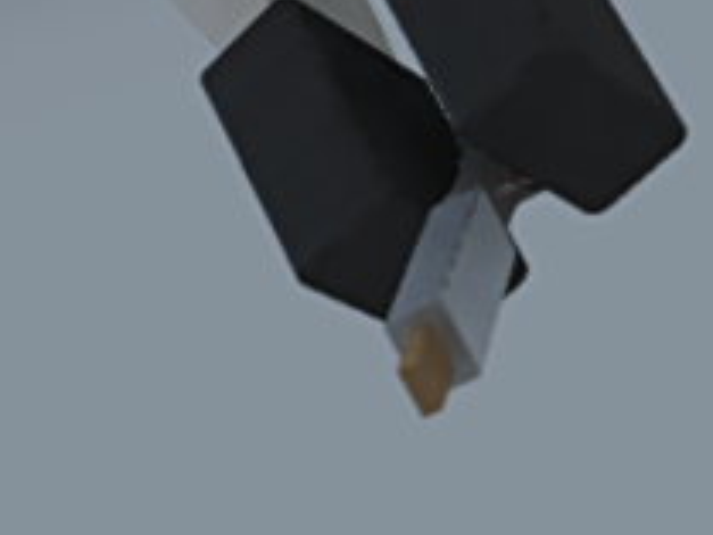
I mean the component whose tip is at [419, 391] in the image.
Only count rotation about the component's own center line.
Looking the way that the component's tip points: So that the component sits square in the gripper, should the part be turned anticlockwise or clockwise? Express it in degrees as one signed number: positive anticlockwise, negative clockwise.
-16
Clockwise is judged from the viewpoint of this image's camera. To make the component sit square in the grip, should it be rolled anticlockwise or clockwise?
Anticlockwise
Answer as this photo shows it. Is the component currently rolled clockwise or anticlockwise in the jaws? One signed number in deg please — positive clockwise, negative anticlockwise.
16
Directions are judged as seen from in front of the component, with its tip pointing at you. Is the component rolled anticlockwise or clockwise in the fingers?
Clockwise
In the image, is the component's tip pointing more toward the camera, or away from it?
Toward
